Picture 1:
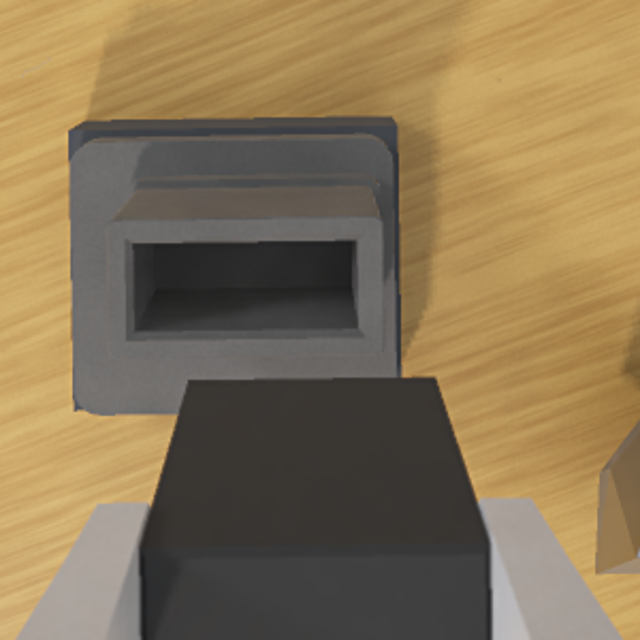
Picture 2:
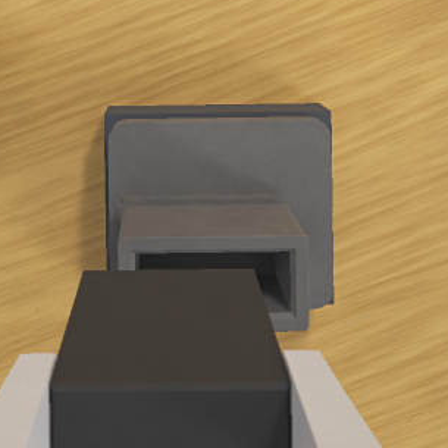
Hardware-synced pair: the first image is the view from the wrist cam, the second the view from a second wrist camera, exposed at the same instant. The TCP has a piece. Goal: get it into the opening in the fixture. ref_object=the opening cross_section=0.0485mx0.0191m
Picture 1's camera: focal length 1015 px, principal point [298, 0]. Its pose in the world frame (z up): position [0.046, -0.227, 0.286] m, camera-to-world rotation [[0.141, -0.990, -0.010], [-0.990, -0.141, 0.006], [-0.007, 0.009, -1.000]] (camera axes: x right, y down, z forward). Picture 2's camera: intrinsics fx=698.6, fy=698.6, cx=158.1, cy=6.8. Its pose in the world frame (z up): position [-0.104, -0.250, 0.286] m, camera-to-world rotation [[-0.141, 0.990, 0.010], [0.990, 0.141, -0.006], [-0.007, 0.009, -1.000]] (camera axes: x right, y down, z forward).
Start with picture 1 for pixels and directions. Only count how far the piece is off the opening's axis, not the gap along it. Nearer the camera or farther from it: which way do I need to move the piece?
Nearer the camera.
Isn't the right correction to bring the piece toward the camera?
Yes
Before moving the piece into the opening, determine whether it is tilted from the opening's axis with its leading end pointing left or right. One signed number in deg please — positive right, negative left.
0
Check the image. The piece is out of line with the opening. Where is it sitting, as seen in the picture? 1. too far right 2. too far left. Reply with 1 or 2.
1
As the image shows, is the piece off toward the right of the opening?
Yes
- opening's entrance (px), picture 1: [245, 288]
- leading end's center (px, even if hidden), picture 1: [312, 416]
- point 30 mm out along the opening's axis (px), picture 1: [235, 335]
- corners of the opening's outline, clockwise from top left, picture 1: [131, 245], [357, 241], [359, 331], [133, 334]
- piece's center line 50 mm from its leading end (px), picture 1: [315, 581]
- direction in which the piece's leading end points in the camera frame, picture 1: [0.01, -0.01, 1.00]
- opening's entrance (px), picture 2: [213, 284]
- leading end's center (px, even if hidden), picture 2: [168, 296]
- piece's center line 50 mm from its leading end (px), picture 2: [170, 408]
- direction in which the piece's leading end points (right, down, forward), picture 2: [0.01, -0.01, 1.00]
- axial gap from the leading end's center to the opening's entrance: 36.9 mm
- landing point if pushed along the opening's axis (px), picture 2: [167, 245]
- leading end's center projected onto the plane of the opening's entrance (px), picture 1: [311, 344]
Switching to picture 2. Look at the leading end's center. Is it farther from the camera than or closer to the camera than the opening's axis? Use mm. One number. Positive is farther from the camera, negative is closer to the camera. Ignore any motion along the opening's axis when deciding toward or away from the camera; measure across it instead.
-13.4
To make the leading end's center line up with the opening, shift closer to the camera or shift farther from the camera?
farther
